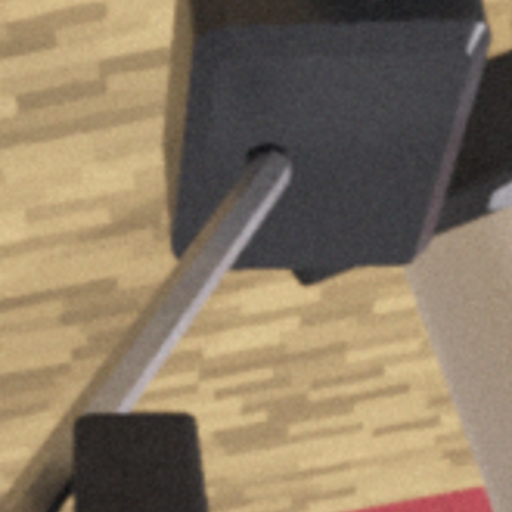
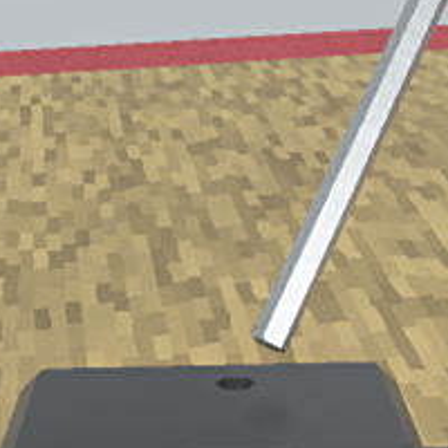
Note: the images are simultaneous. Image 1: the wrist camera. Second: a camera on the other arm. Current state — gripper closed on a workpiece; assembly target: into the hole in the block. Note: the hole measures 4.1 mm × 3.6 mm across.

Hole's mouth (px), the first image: (266, 155)
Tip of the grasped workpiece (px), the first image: (273, 167)
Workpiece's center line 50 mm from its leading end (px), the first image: (78, 439)
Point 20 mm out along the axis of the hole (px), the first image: (288, 333)
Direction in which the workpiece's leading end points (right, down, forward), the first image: [0.42, -0.43, 0.80]
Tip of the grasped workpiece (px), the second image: (267, 345)
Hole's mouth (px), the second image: (235, 383)
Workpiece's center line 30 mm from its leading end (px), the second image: (391, 78)
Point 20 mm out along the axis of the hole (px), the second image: (232, 183)
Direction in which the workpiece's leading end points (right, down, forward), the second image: [-0.42, 0.90, -0.13]
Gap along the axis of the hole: 3.8 mm
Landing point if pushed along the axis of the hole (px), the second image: (268, 382)
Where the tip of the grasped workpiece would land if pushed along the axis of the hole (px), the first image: (269, 134)
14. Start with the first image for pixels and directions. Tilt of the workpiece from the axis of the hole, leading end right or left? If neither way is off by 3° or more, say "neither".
Right
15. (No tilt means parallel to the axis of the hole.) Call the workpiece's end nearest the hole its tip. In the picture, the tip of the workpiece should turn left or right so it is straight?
left
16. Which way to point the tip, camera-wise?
Toward the camera.
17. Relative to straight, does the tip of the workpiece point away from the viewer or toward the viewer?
away
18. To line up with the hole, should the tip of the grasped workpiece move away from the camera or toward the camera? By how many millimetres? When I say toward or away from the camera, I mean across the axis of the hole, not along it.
Away, 3.1 mm
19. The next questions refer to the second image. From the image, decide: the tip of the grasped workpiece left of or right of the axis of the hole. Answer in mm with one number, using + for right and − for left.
+3.2
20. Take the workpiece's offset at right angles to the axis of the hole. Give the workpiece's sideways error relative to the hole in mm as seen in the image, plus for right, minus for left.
+3.2 mm
